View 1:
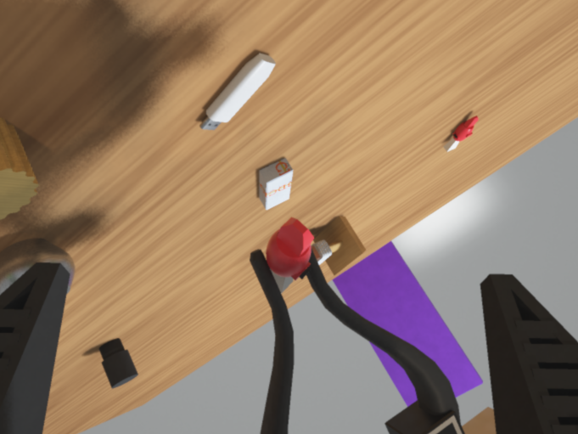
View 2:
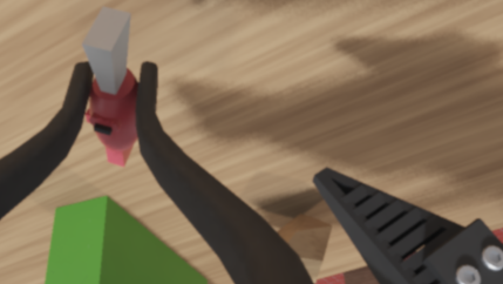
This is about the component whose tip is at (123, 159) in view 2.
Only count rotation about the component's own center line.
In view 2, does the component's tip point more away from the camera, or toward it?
Away

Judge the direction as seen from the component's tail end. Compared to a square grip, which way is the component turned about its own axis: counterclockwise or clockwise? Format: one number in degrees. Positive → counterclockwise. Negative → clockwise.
-18

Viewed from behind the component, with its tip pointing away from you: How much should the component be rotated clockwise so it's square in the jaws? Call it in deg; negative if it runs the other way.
-18

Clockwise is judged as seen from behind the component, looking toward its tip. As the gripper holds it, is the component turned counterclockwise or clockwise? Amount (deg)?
Clockwise, 18°
